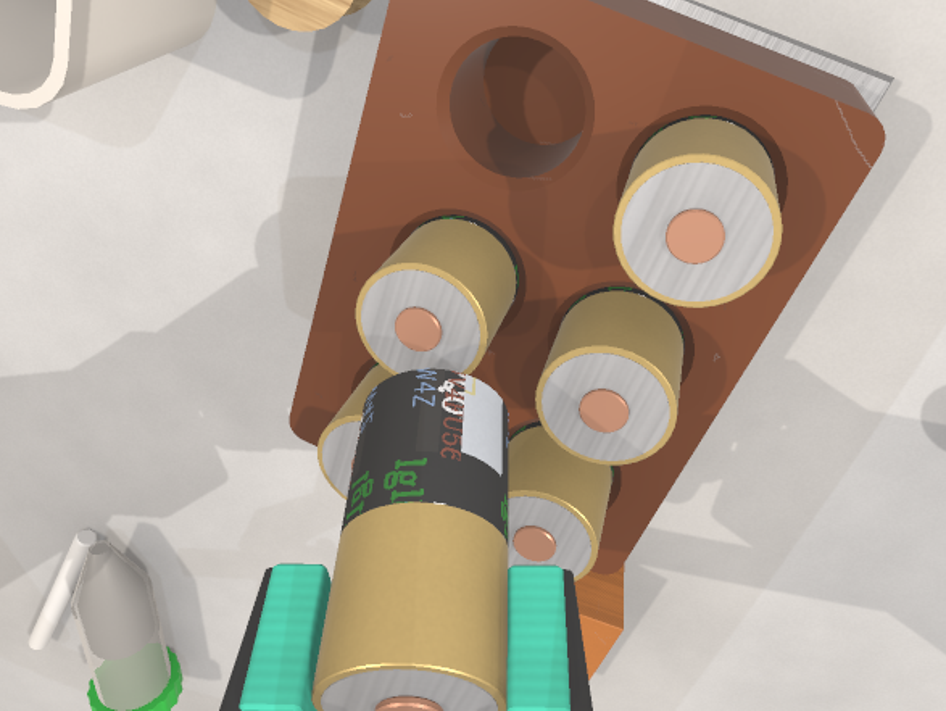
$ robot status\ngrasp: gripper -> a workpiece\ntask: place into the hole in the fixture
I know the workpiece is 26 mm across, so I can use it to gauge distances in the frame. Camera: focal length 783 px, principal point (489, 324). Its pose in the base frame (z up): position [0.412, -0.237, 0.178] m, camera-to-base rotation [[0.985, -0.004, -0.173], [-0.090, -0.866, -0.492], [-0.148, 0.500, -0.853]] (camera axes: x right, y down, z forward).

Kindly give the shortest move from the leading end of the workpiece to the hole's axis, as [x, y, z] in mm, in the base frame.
[9.3, 46.0, -1.2]
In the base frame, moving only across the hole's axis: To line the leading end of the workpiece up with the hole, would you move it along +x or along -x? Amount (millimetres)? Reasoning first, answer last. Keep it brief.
Move right ≈ 5.3 mm, along [0.99, -0.08, 0.11]
Move down in the image ≈ -46.6 mm, along [-0.09, -1.00, 0.04]
x: 5.3 × 0.99 + -46.6 × -0.09 = 9.4 mm
=> +x, 9.4 mm
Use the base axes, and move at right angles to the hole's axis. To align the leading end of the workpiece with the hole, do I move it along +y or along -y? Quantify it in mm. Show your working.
Move right ≈ 5.3 mm, along [0.99, -0.08, 0.11]
Move down in the image ≈ -46.6 mm, along [-0.09, -1.00, 0.04]
y: 5.3 × -0.08 + -46.6 × -1.0 = 46.2 mm
=> +y, 46.2 mm
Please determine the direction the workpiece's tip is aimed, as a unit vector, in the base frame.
[-0.10, 0.23, -0.97]
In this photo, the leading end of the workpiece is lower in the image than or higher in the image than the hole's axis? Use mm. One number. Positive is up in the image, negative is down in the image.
-46.6
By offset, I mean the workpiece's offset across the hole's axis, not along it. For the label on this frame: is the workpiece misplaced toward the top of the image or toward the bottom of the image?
Bottom
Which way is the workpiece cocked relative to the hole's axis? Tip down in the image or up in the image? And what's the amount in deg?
Up, 15 degrees
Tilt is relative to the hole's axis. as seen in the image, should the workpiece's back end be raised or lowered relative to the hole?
it should be raised.
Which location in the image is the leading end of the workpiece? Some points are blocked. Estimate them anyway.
(436, 417)
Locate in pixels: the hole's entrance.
(513, 112)
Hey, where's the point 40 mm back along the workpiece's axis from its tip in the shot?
(416, 635)
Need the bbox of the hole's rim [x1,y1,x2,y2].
[446, 37, 583, 180]
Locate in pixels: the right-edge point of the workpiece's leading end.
(508, 414)
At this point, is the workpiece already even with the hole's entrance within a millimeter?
No
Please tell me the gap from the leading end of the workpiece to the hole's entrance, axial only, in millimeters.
34.5 mm
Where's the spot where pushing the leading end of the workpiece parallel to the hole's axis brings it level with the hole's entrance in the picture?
(486, 328)
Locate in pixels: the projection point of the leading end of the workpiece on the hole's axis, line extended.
(459, 164)
